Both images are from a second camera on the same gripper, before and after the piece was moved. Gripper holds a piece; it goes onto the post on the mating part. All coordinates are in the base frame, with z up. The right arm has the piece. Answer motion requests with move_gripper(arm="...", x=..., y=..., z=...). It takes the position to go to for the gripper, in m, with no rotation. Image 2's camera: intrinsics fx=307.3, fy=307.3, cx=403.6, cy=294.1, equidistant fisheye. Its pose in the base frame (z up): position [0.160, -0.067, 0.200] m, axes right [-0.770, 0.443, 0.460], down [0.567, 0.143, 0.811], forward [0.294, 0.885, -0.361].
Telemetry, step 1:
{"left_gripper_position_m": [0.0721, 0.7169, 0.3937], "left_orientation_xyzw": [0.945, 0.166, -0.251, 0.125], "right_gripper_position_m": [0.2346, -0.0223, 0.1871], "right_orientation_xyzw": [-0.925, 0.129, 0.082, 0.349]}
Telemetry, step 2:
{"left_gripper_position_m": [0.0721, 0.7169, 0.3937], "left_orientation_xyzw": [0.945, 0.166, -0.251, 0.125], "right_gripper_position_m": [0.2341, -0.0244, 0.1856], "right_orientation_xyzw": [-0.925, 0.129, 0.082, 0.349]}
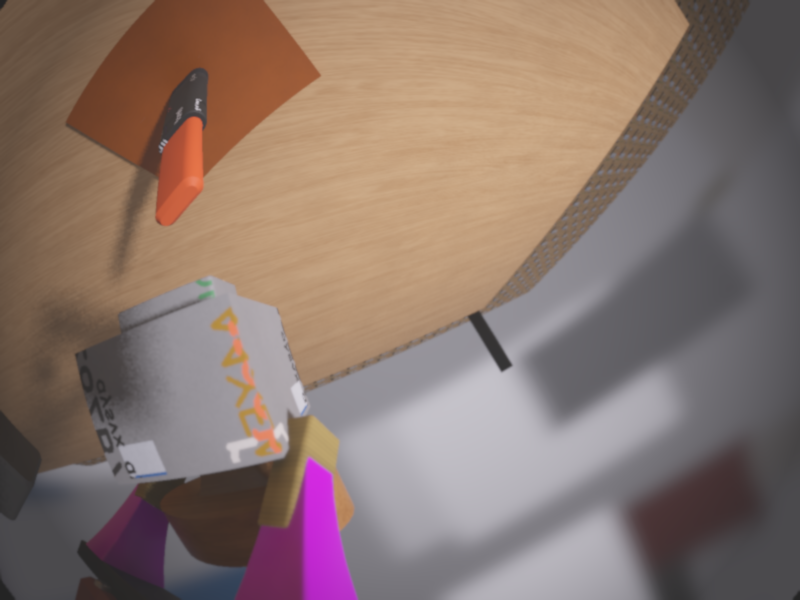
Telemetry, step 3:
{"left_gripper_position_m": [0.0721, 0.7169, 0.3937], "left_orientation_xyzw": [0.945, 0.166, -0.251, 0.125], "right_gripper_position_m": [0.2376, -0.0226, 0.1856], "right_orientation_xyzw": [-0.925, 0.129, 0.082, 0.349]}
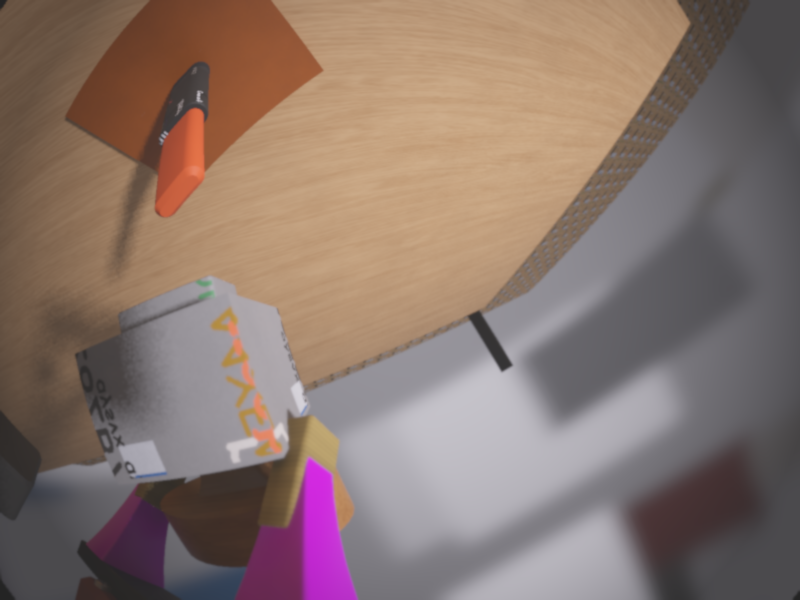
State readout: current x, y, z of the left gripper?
[0.0721, 0.7169, 0.3937]

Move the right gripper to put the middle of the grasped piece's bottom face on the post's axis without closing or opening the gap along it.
move_gripper(arm="right", x=0.2309, y=-0.0233, z=0.1856)

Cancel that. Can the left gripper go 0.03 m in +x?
move_gripper(arm="left", x=0.1021, y=0.7169, z=0.3937)
